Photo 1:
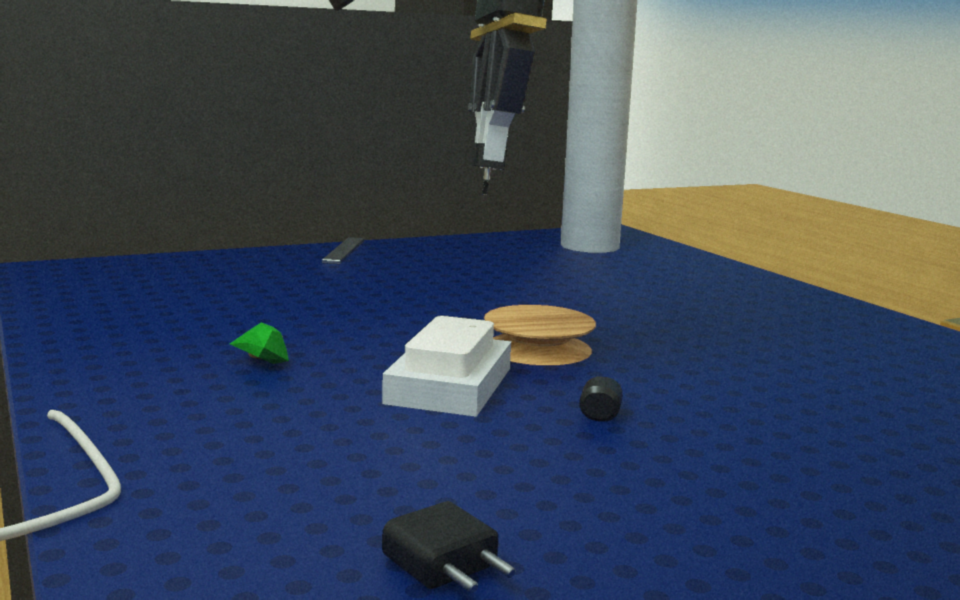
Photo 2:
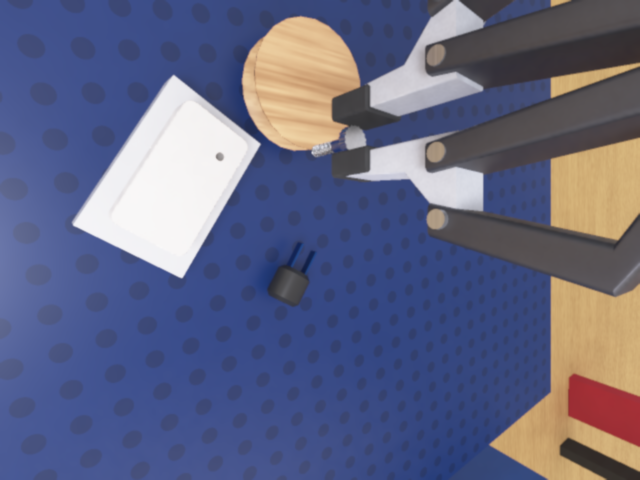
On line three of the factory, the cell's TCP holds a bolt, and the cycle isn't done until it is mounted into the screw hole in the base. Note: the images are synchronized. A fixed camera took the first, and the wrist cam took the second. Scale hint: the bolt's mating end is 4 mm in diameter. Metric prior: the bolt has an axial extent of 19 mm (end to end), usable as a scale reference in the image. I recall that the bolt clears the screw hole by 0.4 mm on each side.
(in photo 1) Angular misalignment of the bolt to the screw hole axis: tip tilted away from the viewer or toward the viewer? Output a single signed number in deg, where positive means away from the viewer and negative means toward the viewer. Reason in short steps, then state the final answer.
If it were straight, the bolt would be seen about 81° from end-on
It's seen about 89° from end-on
Its tail end leans 89 - 81 = 8° away from the viewer, so its tip points toward the viewer
So: -8

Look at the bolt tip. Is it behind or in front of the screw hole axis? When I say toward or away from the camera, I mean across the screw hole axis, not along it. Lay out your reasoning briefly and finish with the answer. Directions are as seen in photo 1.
Photo 1: tip at (484, 194), screw hole at (472, 326)
Photo 2: tip at (315, 151), screw hole at (219, 156)
Let g be the gap along the axis, d the offset away from photo 1's camera, and s the offset to the right in photo 1
s ≈ 3.9 mm
In photo 1 it looks 81.4 mm out along the axis: 0.96 g + 0.29 d = 81.4
In photo 2 it looks 4.8 mm across the axis (down is positive): -0.84 d + 0.54 s = 4.8
Solving: g = 85.8 mm, d = -3.2 mm
So: In front

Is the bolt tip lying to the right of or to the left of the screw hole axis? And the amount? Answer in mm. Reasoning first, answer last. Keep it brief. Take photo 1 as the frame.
Tip at (484, 194), screw hole at (472, 326)
Gap along the axis ≈ 86.0 mm
Pushed straight in, it lands at (478, 328)
Its miss has a component of 6.1 px to the right
Scale that way ≈ 1.56 px/mm
Offset = 6.1 / 1.56 = 3.9 mm
So: 3.9 mm right
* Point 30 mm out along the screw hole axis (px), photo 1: (474, 281)
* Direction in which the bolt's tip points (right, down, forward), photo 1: [-0.13, 0.98, 0.13]
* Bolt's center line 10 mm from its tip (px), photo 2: (336, 145)
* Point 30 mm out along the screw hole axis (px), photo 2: (243, 151)
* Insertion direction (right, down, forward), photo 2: [-0.56, -0.10, 0.82]
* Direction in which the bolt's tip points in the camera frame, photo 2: [-0.66, 0.00, 0.75]
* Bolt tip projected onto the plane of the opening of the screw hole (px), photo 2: (225, 165)

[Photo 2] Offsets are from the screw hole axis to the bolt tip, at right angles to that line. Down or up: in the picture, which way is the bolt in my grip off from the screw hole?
down

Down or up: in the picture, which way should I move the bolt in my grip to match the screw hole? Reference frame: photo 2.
up
